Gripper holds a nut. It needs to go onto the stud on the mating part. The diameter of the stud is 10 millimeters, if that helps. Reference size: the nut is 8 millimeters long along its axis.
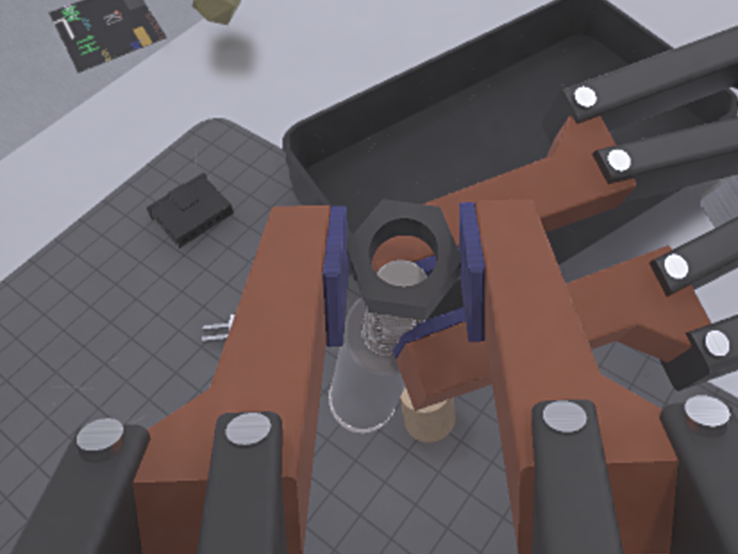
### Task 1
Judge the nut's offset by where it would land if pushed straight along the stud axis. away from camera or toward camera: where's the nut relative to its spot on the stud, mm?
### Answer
away from camera, 1.8 mm
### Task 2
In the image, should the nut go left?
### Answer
No
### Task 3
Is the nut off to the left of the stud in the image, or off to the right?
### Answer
It's off to the left.
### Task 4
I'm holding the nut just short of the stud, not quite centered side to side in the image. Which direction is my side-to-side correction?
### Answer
Rightward.
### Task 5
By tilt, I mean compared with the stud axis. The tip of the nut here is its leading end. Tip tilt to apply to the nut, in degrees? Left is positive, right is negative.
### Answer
+6°
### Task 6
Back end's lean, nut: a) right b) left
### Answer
b
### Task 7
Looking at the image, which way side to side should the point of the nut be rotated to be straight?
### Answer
Left
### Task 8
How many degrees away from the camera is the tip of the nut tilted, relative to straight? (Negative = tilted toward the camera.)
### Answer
3°
